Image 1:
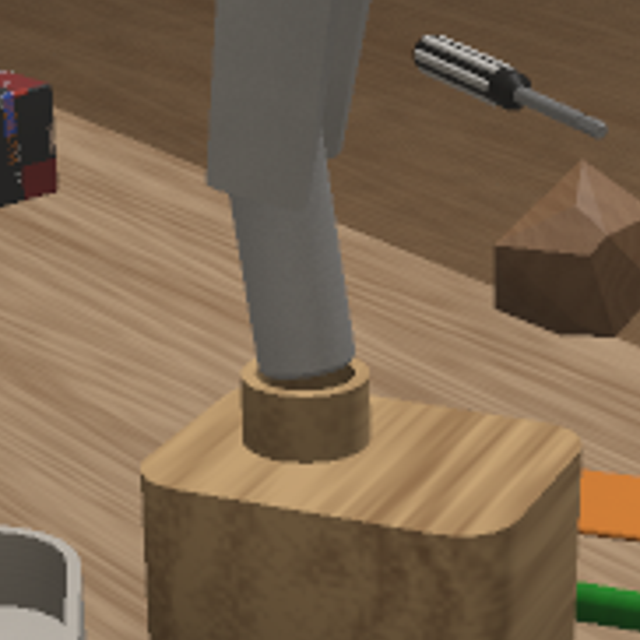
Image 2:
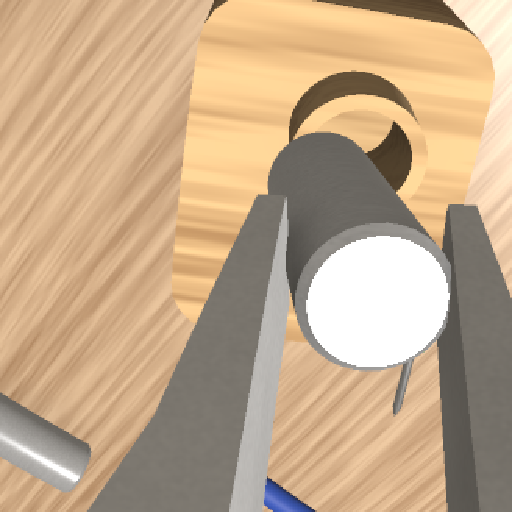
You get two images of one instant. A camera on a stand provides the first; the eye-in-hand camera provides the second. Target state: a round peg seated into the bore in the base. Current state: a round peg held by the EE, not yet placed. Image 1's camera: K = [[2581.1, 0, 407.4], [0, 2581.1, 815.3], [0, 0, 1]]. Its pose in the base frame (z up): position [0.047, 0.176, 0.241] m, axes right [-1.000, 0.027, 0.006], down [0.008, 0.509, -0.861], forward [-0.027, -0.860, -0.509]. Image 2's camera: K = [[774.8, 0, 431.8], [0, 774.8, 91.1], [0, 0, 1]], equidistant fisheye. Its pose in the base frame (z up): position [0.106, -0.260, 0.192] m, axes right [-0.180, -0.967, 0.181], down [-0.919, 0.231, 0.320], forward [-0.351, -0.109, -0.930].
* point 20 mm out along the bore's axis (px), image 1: (303, 263)
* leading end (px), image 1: (308, 366)
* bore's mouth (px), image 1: (305, 372)
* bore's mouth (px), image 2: (359, 160)
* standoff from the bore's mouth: 3.7 mm

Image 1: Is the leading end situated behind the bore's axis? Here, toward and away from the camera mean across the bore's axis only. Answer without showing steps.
no

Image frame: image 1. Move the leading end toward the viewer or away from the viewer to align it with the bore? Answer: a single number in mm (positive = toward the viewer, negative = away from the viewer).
-6.9
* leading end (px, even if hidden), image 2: (320, 182)

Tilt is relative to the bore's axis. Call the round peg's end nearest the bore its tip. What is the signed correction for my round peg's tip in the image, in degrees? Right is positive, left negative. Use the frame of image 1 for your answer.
-8°

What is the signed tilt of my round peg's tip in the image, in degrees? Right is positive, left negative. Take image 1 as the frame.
8°
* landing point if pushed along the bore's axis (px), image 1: (308, 386)
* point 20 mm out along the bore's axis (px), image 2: (372, 216)
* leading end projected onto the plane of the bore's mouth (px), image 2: (319, 173)

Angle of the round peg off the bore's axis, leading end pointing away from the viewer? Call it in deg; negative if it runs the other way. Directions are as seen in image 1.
-7

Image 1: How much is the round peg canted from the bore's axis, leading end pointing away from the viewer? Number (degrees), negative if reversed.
-7
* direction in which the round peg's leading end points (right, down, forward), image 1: [0.14, 0.90, 0.41]
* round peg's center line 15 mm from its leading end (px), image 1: (294, 282)
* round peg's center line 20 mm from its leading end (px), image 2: (339, 221)
